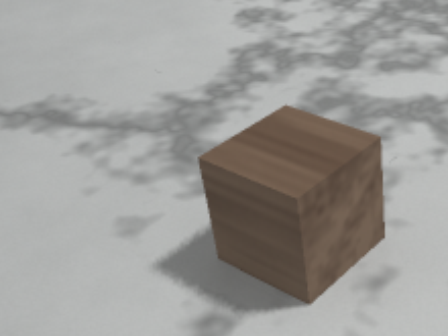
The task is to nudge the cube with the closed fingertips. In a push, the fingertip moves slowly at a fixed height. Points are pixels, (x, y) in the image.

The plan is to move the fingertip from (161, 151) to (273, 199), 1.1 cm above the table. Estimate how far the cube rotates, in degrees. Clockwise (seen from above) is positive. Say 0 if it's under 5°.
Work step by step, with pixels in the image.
In the image, it goes mostly right.
The center of mass is at (297, 199). Projected to the push's height, it's at (298, 209).
The push's line passes through the center of mass.
Pushing right, through the center of mass, slides it with almost no turn.
Answer: 0
